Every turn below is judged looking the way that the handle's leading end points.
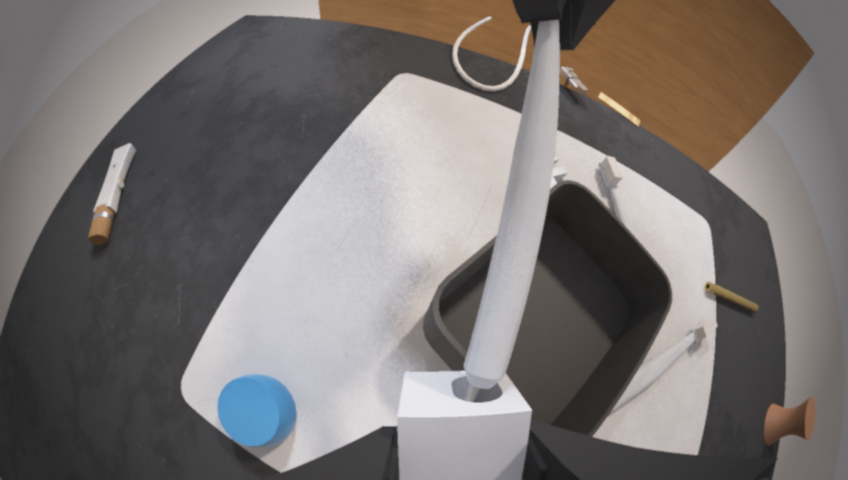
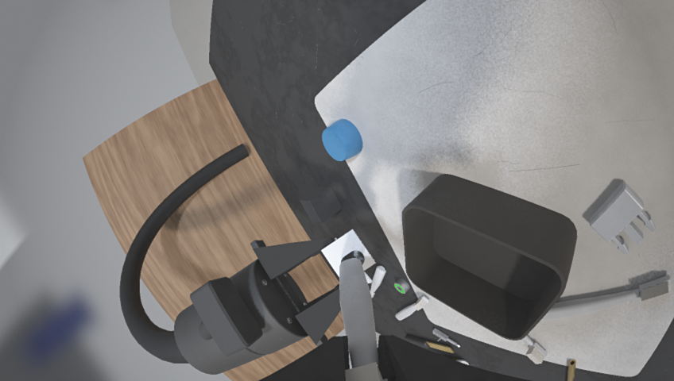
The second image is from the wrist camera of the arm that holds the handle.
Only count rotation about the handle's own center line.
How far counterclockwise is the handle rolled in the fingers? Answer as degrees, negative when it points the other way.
19
